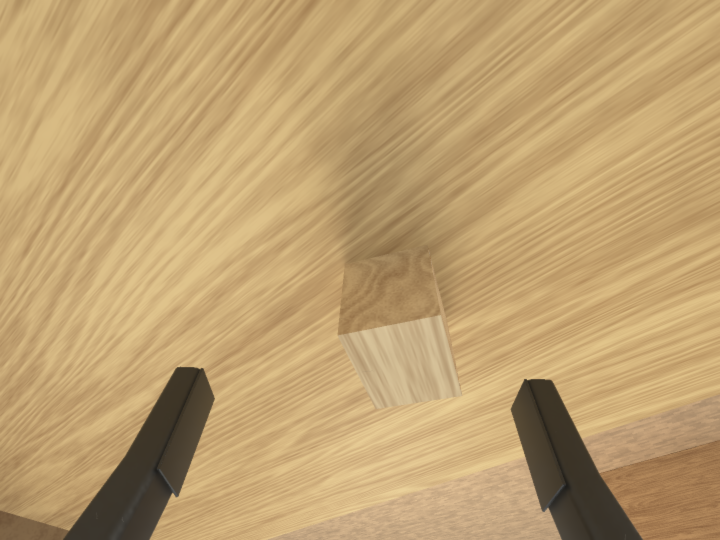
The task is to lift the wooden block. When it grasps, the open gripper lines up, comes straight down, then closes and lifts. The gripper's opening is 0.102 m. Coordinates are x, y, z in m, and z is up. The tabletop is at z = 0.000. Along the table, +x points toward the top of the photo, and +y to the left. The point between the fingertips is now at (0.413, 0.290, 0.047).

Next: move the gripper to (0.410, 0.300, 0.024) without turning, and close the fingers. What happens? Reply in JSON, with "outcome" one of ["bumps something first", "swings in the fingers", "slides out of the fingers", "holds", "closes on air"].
{"outcome": "holds"}

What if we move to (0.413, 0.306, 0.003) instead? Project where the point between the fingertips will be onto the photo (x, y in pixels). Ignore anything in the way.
(327, 298)

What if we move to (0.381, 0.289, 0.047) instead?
(366, 439)
